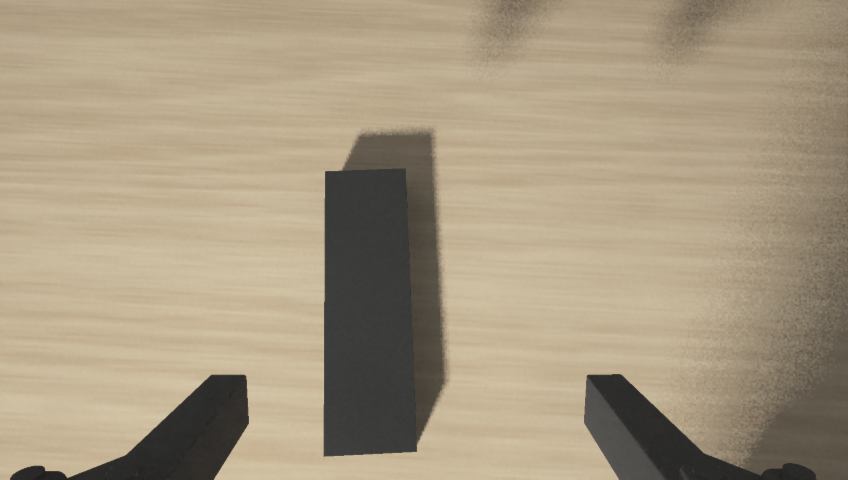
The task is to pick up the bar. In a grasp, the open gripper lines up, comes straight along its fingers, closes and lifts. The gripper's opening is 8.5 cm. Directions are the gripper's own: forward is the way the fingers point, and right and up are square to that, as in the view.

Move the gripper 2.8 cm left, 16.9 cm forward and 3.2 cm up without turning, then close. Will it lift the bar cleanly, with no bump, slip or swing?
Yes
